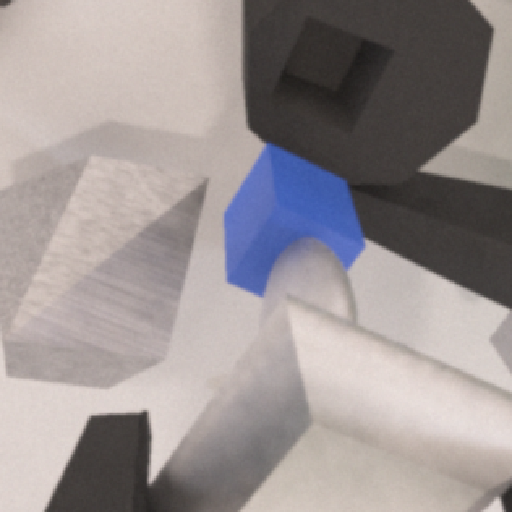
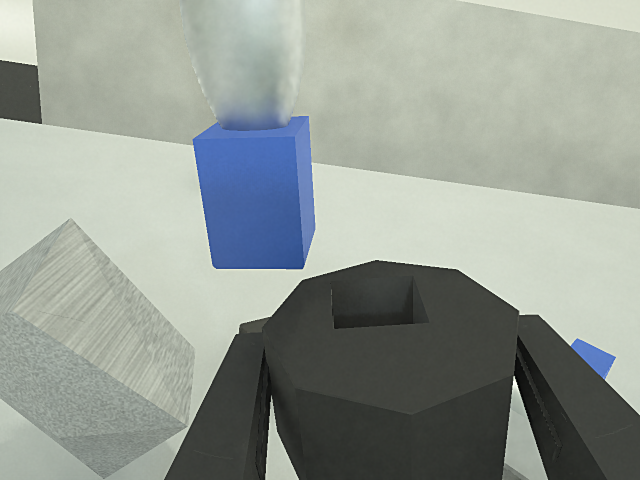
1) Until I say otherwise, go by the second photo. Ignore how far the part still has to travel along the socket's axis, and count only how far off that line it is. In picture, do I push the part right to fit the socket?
Yes
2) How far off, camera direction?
2.1 mm too far from the camera.
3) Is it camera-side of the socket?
No.
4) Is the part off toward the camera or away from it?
away
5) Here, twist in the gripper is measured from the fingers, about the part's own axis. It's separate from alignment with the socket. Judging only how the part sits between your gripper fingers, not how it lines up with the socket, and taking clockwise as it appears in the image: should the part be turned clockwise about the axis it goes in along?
No
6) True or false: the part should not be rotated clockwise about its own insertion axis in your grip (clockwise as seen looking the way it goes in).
True
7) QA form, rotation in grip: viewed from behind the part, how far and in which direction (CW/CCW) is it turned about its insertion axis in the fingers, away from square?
31° CW
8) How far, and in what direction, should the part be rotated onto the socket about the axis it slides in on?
7 degrees counterclockwise
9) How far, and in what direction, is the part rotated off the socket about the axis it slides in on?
7 degrees clockwise
